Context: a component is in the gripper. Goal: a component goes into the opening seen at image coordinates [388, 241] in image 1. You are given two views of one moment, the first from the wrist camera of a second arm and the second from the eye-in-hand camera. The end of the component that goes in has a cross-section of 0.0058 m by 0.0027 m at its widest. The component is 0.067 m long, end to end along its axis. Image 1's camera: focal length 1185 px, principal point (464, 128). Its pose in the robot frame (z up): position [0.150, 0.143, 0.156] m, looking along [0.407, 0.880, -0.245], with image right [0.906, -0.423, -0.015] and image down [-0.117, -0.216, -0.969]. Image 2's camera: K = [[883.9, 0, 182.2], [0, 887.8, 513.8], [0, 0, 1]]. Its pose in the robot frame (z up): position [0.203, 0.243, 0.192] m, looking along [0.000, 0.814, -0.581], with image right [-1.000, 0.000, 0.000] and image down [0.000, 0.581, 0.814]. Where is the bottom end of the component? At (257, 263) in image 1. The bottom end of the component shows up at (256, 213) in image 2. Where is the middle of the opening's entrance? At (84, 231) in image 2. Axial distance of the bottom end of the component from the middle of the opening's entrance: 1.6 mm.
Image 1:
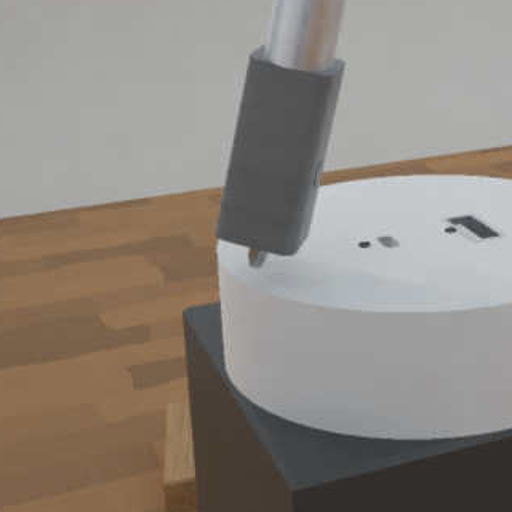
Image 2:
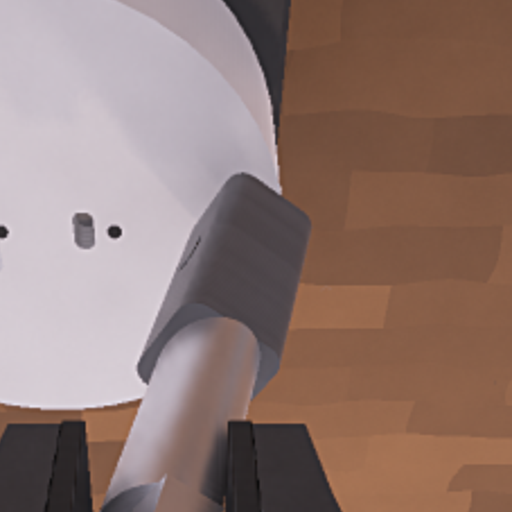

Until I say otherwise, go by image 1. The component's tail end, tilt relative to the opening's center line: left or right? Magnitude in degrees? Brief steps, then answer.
Tip at (257, 263)
30 mm back along its center line: (294, 81)
If it were straight, that would be at (245, 75)
The difference has a component of 48.7 px right
At about 6.72 px/mm, that's 48.7 / 6.72 = 7.2 mm
Its tail end leans asin(7.2 / 30) = 14° that way, so its tip points left
Answer: Right, 14°

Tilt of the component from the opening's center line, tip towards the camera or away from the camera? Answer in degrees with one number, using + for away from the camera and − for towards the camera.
3

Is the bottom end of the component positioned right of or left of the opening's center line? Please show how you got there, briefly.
Tip at (257, 263), opening at (388, 241)
Gap along the axis ≈ 1.6 mm
Pushed straight in, it lands at (257, 272)
Its miss has a component of 131.9 px left
Scale that way ≈ 6.19 px/mm
Offset = 131.9 / 6.19 = 21.3 mm
Answer: Left

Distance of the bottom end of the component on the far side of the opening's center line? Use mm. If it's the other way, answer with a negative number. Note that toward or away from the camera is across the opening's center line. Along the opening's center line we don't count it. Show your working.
Image 1: tip at (257, 263), opening at (388, 241)
Image 2: tip at (256, 213), opening at (84, 231)
Let g be the gap along the axis, d the offset away from image 1's camera, and s the offset to the right in image 1
s ≈ -21.3 mm
In image 1 it looks -2.6 mm out along the axis: 0.94 g + 0.33 d + 0.02 s = -2.6
In image 2 it looks -5.4 mm out along the axis: 0.6 g + 0.79 d - 0.11 s = -5.4
Solving: g = 1.5 mm, d = -11.0 mm
Answer: -11.0

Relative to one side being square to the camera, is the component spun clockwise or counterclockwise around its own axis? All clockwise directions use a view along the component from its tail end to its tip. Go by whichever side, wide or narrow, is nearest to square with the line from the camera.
Clockwise

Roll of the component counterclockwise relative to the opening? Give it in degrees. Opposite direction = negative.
-31

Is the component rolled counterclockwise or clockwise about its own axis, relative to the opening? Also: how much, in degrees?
Clockwise, 31°
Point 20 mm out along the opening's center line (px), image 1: (384, 126)
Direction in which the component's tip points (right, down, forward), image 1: [-0.23, 0.94, 0.25]
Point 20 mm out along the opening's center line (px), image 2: (73, 331)
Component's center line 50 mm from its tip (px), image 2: (173, 471)
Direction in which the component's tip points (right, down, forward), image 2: [0.22, -0.72, 0.66]
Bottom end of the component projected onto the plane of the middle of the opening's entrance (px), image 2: (255, 206)

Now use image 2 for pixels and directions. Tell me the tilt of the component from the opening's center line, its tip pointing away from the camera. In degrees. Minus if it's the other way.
7

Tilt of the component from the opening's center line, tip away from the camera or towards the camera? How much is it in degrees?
Away, 7°
